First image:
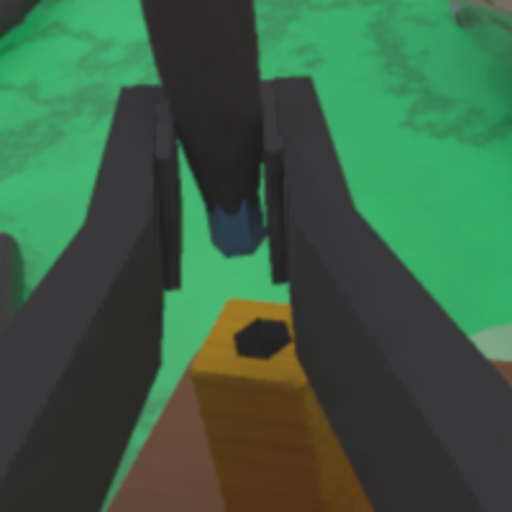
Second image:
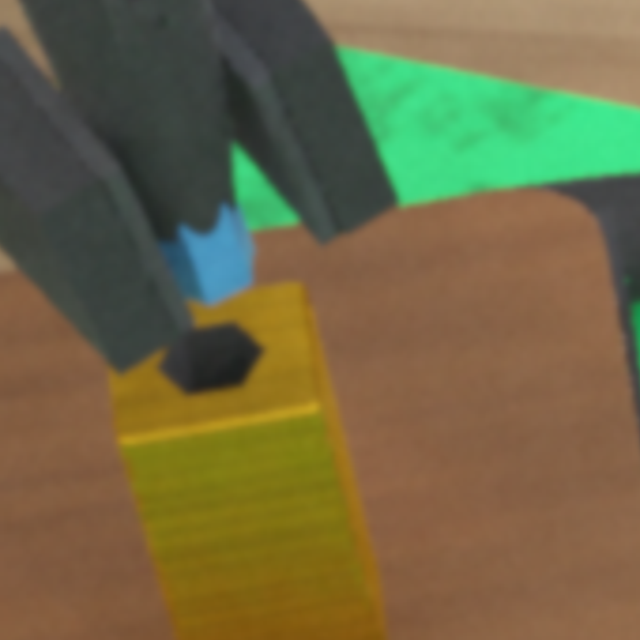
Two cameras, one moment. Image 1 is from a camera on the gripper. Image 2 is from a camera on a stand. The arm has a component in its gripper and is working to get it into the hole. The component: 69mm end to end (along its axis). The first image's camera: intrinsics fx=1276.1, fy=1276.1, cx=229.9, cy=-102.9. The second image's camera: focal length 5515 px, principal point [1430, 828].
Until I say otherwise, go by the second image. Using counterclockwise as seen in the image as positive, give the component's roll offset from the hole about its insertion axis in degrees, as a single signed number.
23
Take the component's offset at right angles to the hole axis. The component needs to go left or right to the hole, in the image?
Left
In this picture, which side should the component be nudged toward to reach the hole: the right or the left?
It should be nudged toward the left.
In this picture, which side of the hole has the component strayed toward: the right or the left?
It has strayed toward the right.
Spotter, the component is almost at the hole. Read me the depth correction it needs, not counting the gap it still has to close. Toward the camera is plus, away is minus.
-4 mm
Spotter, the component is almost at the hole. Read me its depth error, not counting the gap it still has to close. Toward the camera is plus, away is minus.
+4 mm
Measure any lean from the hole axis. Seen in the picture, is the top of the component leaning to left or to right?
left
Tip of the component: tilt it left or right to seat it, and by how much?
Left by 3°
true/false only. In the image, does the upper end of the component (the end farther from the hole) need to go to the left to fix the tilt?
false
